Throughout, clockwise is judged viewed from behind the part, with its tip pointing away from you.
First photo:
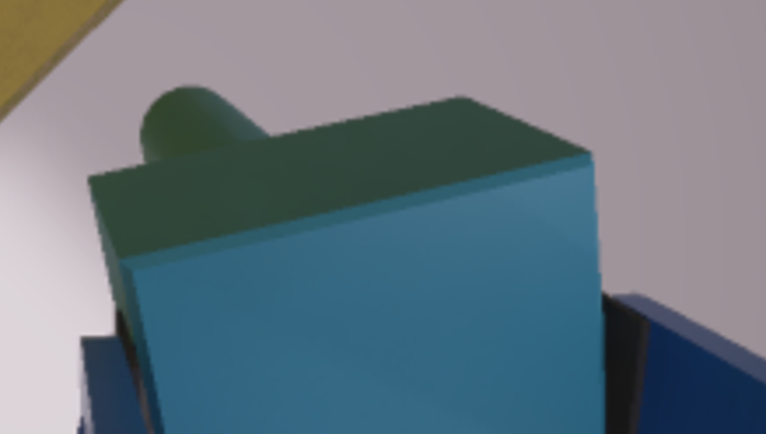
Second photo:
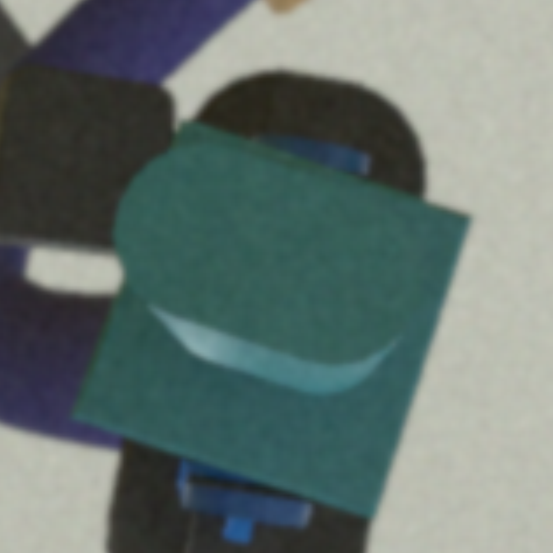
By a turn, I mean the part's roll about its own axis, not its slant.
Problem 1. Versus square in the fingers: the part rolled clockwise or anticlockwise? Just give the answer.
anticlockwise

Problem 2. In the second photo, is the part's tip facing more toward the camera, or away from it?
toward
